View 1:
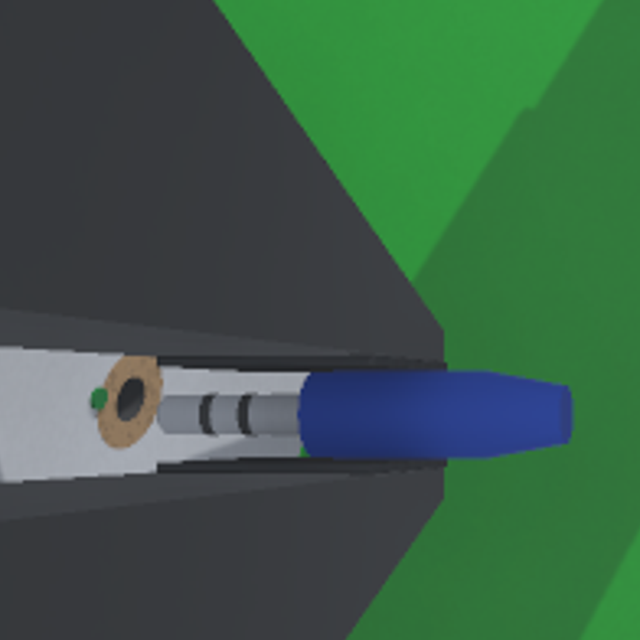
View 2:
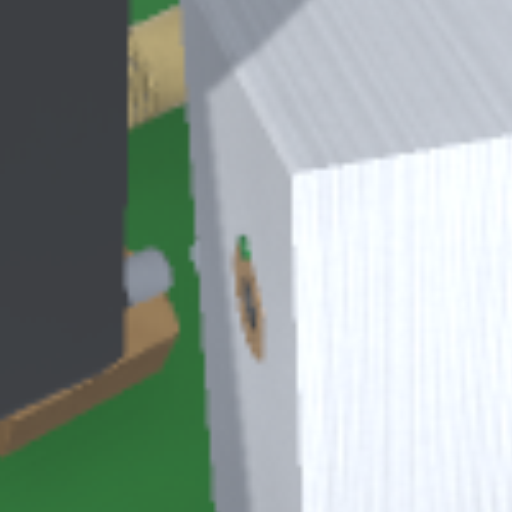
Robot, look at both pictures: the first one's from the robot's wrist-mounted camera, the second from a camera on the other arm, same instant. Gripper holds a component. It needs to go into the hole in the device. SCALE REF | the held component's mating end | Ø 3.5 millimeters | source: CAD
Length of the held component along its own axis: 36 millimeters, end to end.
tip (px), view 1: (163,414)
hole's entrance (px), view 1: (130,399)
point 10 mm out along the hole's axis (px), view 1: (224,426)
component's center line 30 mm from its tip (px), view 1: (496,414)
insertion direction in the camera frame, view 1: [-0.93, -0.24, 0.29]
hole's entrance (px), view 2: (249,302)
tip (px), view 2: (165,266)
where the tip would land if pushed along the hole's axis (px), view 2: (247,251)
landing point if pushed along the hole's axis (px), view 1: (98,396)

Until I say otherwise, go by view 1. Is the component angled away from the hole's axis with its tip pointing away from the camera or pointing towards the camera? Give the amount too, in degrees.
towards, 4.2°

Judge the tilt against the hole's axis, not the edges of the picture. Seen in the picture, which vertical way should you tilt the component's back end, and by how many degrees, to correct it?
Down, 14.9°

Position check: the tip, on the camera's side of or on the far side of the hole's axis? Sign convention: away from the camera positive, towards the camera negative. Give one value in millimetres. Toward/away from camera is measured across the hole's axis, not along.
-4.7

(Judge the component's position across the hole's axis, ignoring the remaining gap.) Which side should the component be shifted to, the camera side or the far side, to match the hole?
The far side, 4.7 mm.

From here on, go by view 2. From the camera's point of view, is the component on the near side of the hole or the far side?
The near side.

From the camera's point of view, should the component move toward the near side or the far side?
Toward the far side.

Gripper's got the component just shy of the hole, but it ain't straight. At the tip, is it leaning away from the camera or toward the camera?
Away

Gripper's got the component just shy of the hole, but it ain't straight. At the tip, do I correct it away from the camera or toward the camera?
Toward
